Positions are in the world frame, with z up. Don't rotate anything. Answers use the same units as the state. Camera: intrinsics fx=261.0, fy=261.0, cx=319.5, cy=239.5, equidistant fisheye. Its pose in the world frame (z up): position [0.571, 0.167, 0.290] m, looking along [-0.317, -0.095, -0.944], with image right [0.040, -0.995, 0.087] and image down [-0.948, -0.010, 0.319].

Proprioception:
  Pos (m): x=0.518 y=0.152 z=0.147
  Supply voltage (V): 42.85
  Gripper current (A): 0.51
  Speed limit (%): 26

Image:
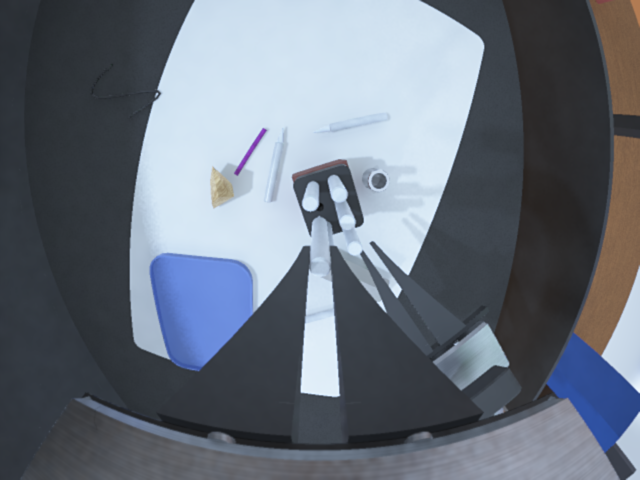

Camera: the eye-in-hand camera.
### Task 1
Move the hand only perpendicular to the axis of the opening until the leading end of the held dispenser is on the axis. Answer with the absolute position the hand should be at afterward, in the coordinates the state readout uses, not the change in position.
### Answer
x=0.518 y=0.152 z=0.147
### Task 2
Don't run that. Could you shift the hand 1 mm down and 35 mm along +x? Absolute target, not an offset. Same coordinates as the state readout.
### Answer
x=0.553 y=0.152 z=0.146
